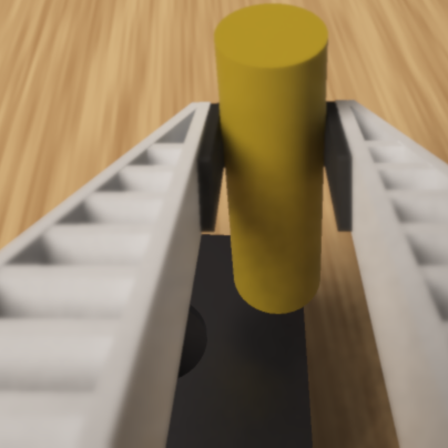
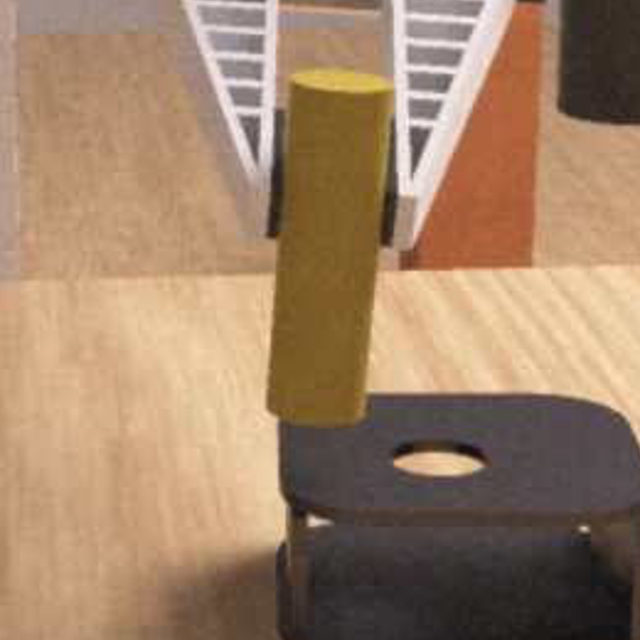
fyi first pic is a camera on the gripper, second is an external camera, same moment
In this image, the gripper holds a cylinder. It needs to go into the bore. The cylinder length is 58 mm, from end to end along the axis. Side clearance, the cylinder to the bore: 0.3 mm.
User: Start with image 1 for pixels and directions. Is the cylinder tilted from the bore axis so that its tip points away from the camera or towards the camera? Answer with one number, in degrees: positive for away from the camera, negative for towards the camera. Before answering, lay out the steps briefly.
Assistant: If it were straight, the cylinder would be seen about 36° from end-on
It's seen about 36° from end-on
Its back end leans 36 - 36 = 0°
So: 0

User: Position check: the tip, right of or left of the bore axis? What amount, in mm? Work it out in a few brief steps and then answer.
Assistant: Tip at (276, 273), bore at (163, 337)
Gap along the axis ≈ 11.6 mm
Pushed straight in, it lands at (274, 308)
Its miss has a component of 110.5 px right
Scale that way ≈ 4.89 px/mm
Offset = 110.5 / 4.89 = 22.6 mm
So: right, 22.6 mm

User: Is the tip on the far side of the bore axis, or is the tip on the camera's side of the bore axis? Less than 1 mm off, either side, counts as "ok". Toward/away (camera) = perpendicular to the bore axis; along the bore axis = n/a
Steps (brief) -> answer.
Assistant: Image 1: tip at (276, 273), bore at (163, 337)
Image 2: tip at (314, 409), bore at (438, 457)
Let g be the gap along the axis, d the offset away from image 1's camera, and s the offset to the right in image 1
s ≈ 22.6 mm
In image 1 it looks 8.5 mm out along the axis: 0.52 g + 0.85 d - 0.13 s = 8.5
In image 2 it looks 7.5 mm out along the axis: 0.93 g - 0.35 d - 0.05 s = 7.5
Solving: g = 11.7 mm, d = 6.3 mm
So: far side

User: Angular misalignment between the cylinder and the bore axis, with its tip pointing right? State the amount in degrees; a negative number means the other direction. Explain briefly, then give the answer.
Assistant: Tip at (276, 273)
50 mm back along its center line: (271, 75)
If it were straight, that would be at (293, 75)
The difference has a component of 21.3 px left
At about 6.36 px/mm, that's 21.3 / 6.36 = 3.3 mm
Its back end leans asin(3.3 / 50) = 4° that way, so its tip points right
So: 4

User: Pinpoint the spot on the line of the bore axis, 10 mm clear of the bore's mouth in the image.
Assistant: (161, 307)

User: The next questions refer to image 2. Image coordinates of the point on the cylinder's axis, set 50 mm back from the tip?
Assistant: (338, 127)

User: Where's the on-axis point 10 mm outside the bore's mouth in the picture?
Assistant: (440, 403)

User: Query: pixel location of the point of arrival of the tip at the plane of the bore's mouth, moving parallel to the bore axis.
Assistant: (314, 471)

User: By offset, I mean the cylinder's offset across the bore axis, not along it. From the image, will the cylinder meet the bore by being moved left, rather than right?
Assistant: No

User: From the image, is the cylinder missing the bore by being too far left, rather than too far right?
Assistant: Yes
